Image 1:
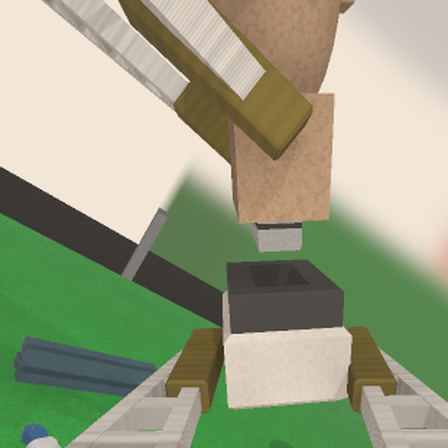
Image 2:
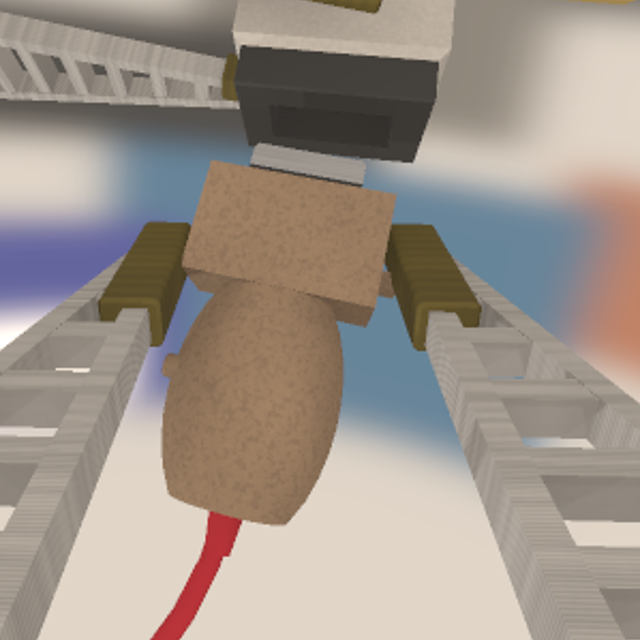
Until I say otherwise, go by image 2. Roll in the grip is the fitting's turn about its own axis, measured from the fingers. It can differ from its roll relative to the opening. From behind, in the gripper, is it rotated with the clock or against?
against
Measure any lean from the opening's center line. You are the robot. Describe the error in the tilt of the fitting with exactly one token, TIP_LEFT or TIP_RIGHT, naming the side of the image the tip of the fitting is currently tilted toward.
TIP_RIGHT
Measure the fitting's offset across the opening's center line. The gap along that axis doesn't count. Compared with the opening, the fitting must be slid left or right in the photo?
Right
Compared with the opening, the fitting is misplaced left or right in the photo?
Left
